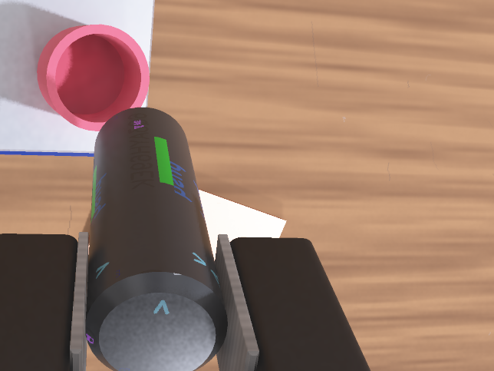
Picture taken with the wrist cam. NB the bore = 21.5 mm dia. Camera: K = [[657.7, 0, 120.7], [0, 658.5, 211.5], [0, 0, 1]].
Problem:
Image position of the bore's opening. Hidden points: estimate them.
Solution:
(98, 78)

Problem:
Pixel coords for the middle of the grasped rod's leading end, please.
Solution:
(140, 146)

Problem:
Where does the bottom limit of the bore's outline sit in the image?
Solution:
(99, 122)

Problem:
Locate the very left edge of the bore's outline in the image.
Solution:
(55, 79)

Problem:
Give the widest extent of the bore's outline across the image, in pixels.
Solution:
89

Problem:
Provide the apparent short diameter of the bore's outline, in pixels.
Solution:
85

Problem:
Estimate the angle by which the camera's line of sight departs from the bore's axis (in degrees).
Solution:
11

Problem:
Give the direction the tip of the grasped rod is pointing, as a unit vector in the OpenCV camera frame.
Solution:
[-0.01, -0.52, 0.85]

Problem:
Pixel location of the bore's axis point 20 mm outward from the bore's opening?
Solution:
(116, 84)

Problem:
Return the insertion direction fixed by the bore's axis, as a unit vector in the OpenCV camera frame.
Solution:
[-0.22, -0.25, 0.94]

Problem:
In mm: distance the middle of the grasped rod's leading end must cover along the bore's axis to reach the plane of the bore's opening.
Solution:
Hard to tell from nearly end-on: probably 8 to 26 mm. A look from the side would help.

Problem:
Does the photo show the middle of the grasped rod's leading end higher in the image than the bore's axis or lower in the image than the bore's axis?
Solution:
Lower

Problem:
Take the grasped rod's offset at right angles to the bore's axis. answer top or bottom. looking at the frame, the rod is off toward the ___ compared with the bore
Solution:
bottom

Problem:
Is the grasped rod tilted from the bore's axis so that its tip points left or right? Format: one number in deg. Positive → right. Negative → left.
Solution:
12

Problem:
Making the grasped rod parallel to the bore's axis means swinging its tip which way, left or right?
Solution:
Left

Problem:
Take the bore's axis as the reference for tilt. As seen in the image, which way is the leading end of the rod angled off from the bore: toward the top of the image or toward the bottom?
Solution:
top

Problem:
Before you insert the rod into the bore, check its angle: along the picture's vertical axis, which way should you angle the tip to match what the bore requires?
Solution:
Down
